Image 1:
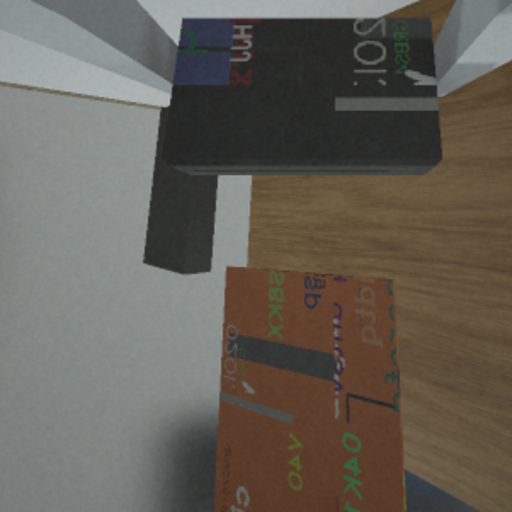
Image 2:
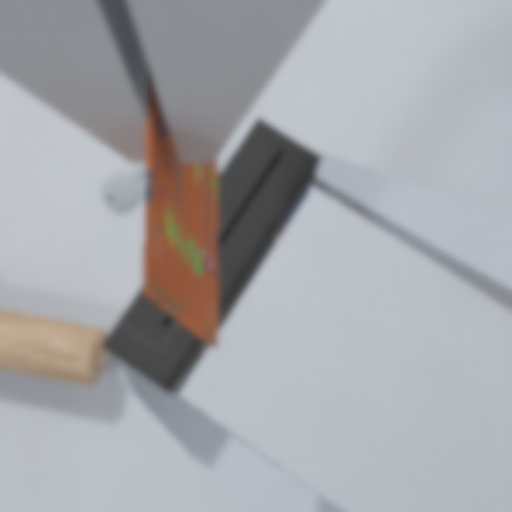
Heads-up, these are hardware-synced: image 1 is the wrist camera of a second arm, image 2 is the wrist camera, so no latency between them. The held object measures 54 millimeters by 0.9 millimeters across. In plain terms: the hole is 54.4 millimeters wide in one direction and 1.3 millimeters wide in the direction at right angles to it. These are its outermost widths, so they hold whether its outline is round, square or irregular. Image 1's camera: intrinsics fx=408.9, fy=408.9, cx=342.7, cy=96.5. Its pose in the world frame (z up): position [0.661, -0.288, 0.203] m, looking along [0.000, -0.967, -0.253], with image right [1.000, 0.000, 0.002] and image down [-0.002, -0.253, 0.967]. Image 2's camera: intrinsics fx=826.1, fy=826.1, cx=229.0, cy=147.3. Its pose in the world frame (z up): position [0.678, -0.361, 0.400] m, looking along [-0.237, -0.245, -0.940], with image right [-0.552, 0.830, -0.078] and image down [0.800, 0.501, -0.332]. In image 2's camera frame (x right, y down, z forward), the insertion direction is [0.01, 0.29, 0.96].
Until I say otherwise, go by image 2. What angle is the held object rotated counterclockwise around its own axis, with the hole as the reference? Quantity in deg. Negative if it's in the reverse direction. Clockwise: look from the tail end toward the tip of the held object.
34
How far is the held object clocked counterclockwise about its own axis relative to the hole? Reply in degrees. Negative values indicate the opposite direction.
34
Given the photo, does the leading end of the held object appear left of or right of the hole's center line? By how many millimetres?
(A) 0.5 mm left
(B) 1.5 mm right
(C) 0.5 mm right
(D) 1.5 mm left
D
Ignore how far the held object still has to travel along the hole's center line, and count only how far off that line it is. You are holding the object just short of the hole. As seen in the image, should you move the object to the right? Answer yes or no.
Yes
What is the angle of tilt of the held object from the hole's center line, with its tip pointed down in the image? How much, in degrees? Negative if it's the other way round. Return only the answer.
1
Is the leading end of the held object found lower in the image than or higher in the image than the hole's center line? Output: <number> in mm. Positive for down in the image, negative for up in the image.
2.6
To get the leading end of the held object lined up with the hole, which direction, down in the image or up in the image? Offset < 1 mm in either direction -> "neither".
Up
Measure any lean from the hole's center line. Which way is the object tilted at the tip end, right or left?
Right
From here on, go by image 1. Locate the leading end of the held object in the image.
[299, 271]
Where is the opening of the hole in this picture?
[291, 170]
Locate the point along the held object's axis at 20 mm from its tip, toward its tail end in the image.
[298, 360]
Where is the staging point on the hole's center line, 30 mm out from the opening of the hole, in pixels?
[286, 289]
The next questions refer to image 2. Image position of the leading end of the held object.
[215, 225]
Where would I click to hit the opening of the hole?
[224, 235]
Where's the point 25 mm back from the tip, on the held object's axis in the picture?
[203, 197]
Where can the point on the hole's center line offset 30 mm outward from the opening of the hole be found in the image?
[222, 209]
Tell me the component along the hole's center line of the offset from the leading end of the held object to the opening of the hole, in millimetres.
25.8
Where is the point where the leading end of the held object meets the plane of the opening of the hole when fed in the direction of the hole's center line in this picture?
[218, 246]
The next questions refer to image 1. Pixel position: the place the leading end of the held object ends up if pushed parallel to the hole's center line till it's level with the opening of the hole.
[302, 170]
